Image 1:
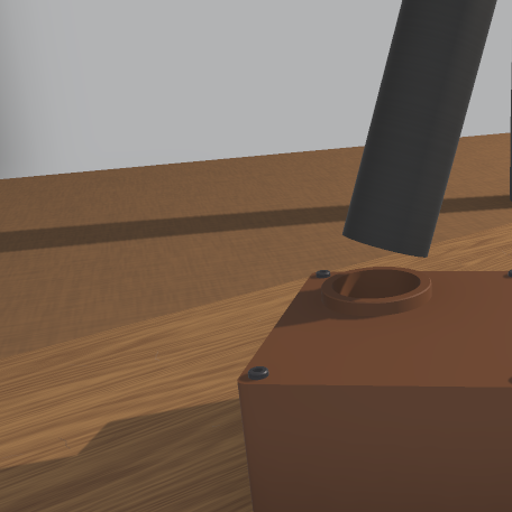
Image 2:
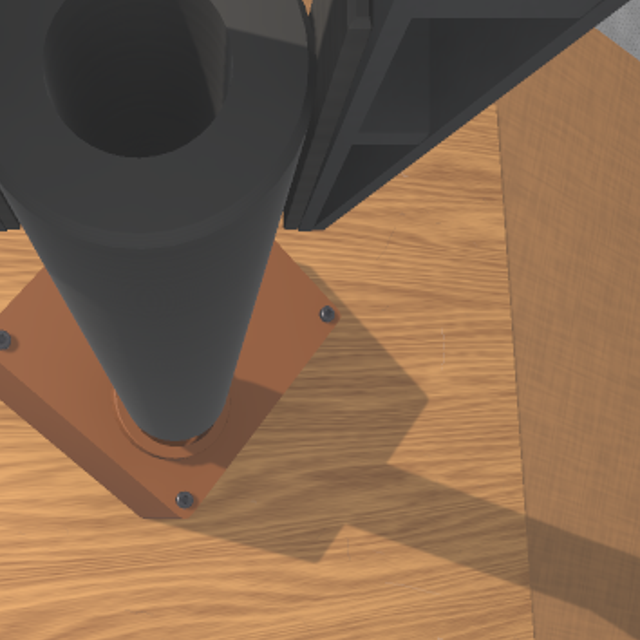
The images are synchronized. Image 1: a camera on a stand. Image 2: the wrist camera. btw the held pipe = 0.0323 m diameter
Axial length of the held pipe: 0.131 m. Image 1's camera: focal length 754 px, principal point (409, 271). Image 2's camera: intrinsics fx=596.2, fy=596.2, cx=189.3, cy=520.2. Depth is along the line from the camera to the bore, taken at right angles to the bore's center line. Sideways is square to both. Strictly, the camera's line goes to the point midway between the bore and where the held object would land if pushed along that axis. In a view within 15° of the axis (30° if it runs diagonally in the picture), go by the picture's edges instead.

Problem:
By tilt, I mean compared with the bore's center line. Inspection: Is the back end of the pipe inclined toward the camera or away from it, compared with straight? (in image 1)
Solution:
The back end is inclined 10° away from the camera.
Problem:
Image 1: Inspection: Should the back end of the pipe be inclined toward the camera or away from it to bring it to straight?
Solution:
The back end should be inclined 10° toward the camera.
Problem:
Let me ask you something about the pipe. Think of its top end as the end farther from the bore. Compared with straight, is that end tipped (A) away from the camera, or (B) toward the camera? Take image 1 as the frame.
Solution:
A
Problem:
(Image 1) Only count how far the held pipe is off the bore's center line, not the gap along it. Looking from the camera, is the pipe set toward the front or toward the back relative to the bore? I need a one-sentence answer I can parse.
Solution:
It is set toward the back.
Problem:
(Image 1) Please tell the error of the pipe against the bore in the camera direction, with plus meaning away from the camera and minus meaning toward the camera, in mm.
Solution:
+2.5 mm
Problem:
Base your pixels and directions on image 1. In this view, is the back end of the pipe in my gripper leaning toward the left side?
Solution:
No
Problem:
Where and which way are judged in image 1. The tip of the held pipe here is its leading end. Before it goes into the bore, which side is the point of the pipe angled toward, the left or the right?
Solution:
It's angled toward the left.
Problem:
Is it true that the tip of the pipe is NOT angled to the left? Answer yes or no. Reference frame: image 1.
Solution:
no
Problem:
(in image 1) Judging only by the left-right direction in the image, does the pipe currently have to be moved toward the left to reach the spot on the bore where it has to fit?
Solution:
Yes
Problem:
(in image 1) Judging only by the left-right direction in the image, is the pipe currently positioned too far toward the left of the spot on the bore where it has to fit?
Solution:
No
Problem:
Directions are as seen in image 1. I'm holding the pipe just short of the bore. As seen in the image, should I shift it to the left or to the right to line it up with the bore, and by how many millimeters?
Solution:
To the left, 3.9 mm
